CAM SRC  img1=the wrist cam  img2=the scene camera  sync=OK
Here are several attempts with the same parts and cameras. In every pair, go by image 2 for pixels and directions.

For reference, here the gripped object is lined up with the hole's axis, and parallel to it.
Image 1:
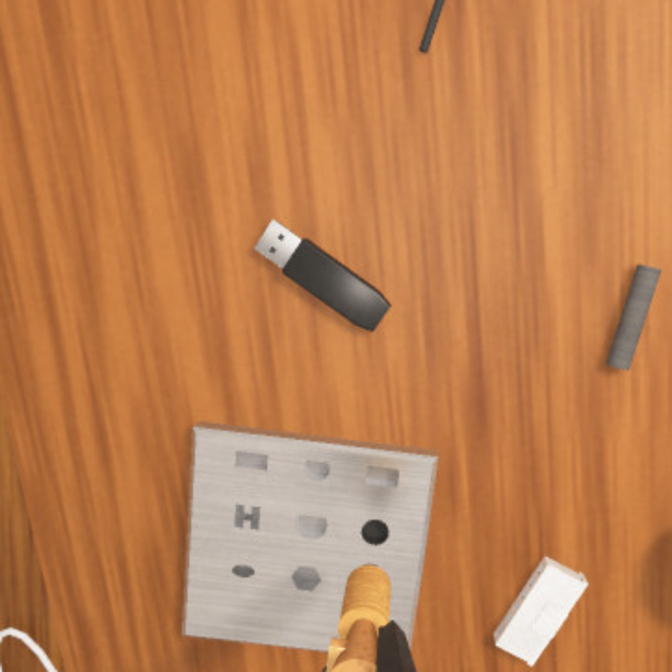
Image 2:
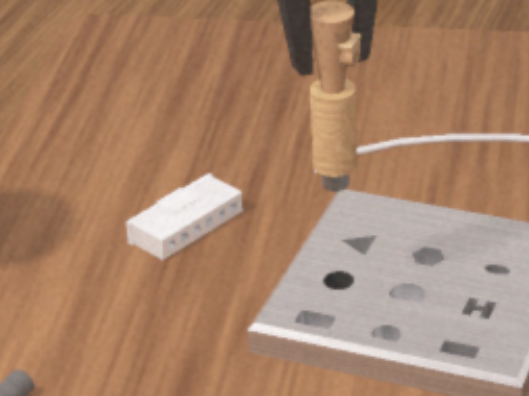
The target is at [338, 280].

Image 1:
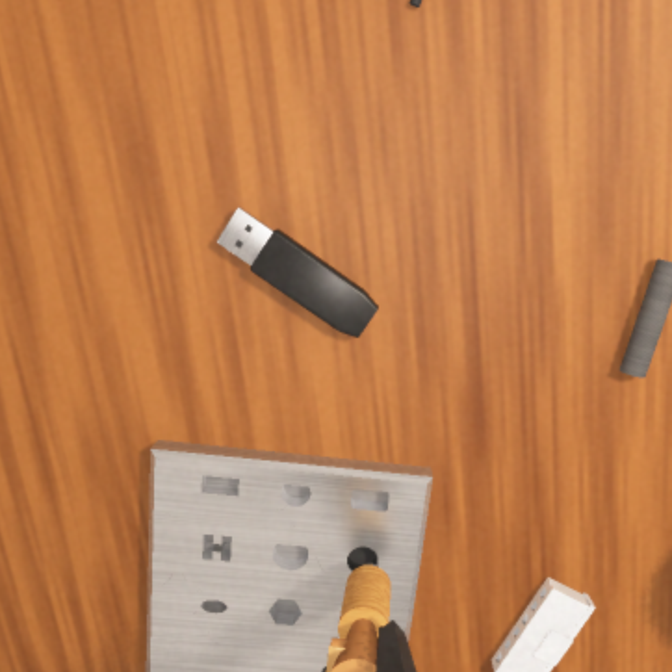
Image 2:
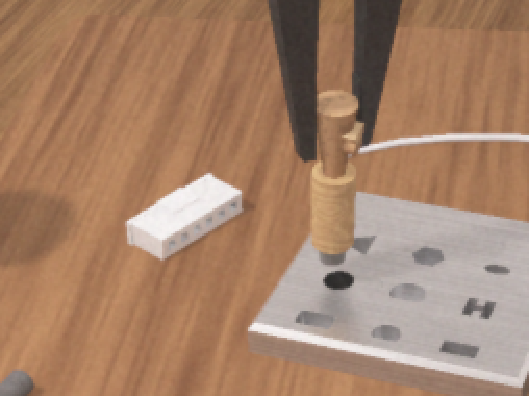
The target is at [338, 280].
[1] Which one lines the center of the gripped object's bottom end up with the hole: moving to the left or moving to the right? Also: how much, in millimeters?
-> 1.9 mm right
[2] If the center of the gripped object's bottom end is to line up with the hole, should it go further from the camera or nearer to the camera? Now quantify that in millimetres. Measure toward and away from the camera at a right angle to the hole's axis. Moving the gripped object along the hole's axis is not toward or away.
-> 1.9 mm nearer
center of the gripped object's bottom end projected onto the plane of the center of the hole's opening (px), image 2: [332, 277]

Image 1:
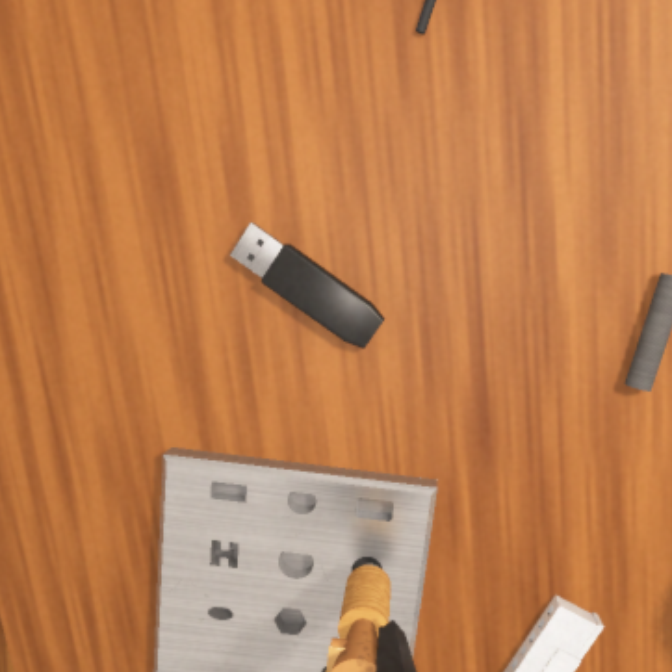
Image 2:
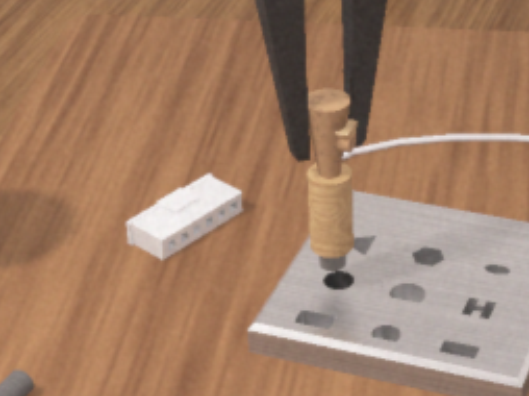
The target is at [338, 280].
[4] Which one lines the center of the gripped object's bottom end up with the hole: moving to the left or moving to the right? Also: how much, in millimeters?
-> 1.8 mm right
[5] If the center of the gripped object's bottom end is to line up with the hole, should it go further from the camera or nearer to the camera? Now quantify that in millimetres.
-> 1.5 mm further
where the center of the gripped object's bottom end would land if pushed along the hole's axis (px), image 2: [333, 283]

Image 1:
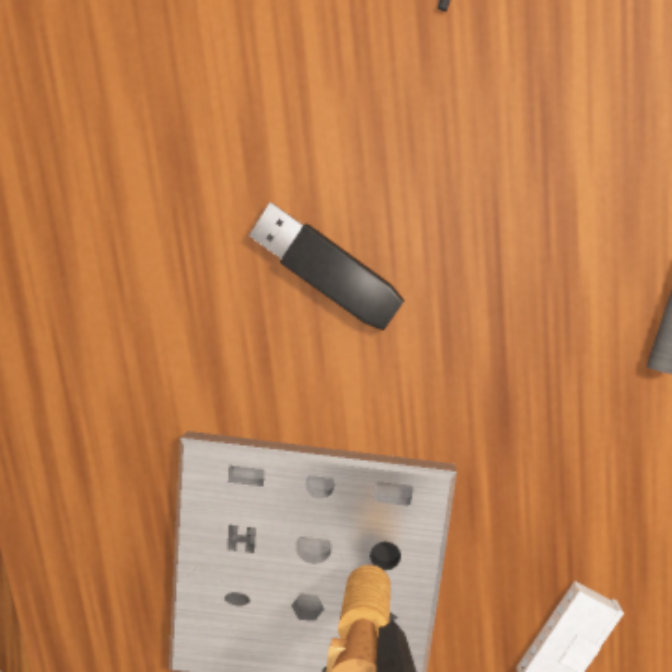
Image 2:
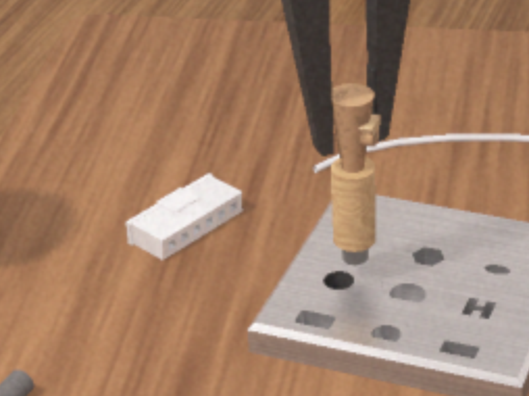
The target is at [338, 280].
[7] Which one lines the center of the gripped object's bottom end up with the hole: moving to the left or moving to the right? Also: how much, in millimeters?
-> 5.6 mm left
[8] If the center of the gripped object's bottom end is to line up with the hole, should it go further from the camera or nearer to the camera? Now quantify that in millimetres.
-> 2.6 mm nearer
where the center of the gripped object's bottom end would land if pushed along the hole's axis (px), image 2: [355, 275]

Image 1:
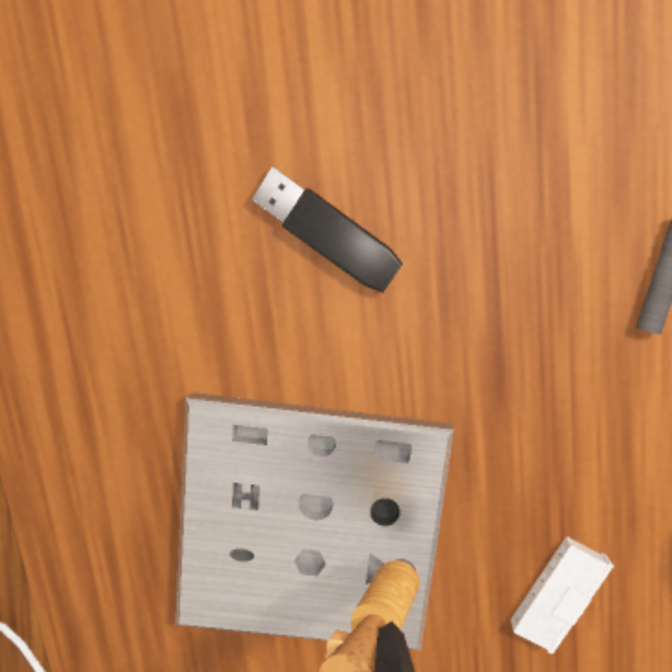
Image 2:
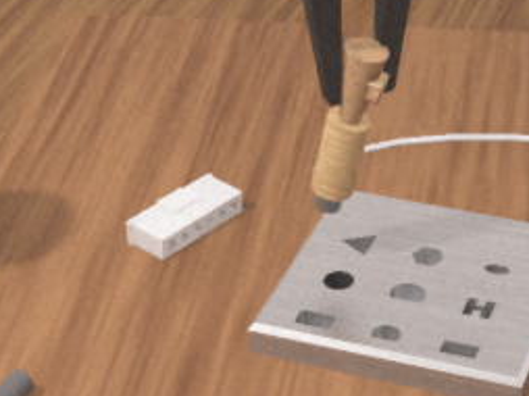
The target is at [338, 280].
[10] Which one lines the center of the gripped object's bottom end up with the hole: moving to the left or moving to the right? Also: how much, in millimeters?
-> 2.8 mm right
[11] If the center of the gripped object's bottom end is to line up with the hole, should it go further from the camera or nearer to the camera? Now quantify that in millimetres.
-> 13.2 mm nearer
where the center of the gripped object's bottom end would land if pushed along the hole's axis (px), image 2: [329, 257]

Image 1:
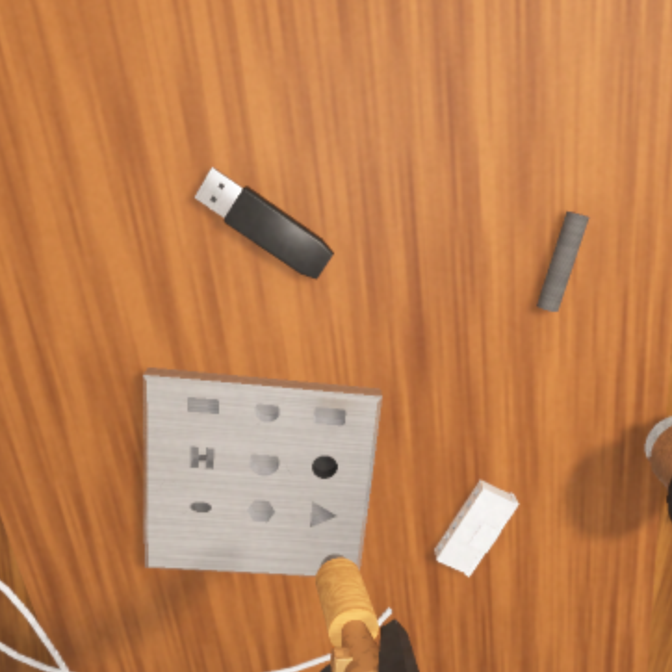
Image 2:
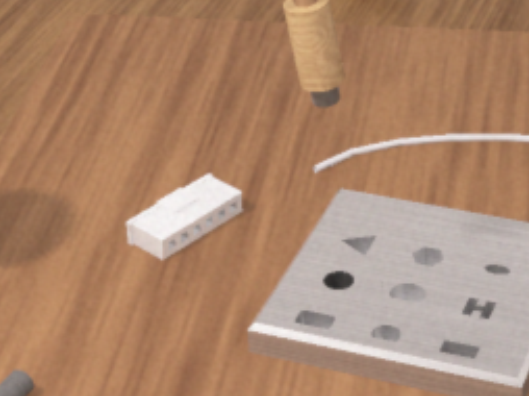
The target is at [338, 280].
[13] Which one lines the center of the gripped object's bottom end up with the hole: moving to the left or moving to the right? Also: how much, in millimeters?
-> 2.0 mm right
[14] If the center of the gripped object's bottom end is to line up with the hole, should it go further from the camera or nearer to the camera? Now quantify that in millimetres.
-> 3.2 mm nearer
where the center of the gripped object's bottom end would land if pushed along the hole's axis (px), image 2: [332, 274]
